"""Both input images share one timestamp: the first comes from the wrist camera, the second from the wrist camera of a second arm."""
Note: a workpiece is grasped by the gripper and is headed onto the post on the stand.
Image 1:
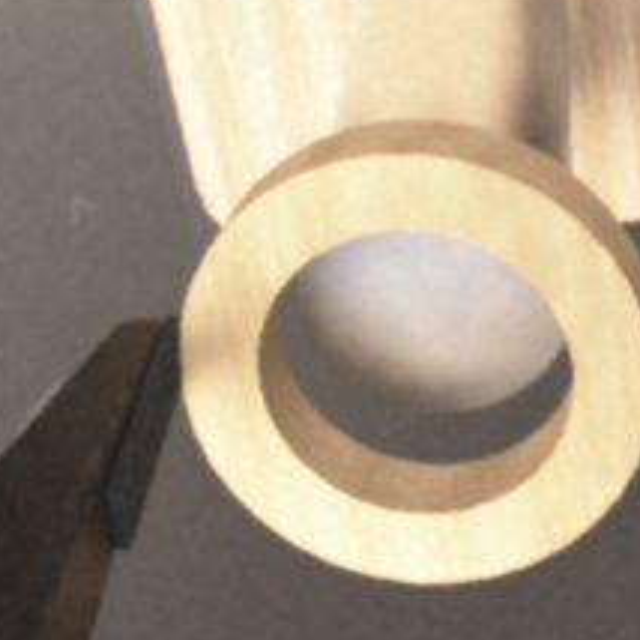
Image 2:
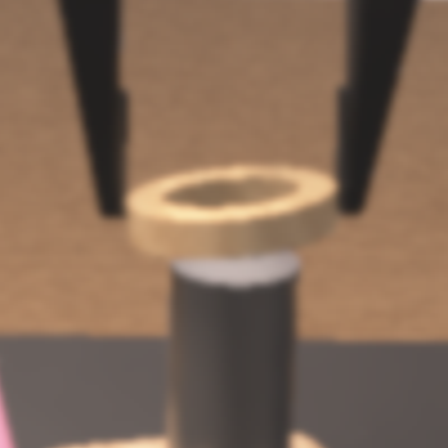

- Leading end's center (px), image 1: (429, 330)
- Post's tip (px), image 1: (435, 296)
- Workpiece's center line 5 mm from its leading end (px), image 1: (419, 360)
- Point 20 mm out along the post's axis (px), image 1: (421, 439)
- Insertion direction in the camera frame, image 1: [0.00, -0.38, 0.92]
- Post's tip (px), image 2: (234, 260)
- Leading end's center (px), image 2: (233, 231)
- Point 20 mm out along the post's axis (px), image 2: (237, 155)
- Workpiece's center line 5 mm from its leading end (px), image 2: (231, 204)
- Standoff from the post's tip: 5.5 mm
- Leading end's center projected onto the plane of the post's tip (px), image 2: (233, 260)
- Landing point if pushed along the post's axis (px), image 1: (432, 294)
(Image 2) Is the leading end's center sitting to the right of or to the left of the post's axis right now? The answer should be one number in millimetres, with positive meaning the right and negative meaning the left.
-0.3
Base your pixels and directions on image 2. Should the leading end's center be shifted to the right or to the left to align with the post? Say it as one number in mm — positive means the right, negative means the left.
+0.3
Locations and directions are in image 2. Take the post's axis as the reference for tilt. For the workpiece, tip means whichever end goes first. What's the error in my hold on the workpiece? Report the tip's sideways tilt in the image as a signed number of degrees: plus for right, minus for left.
6°
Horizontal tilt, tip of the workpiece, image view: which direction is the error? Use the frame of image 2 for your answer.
Right
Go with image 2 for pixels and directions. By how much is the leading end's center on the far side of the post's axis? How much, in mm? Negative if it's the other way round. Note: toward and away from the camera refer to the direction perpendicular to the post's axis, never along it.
+0.2
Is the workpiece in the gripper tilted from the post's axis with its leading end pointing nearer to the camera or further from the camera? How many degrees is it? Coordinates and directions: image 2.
4° nearer
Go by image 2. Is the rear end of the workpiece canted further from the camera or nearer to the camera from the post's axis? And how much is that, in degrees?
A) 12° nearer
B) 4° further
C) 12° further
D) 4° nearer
B
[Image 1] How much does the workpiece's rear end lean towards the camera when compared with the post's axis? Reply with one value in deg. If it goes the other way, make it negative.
+4
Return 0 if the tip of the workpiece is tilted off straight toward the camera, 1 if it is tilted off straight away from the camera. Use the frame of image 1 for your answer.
1
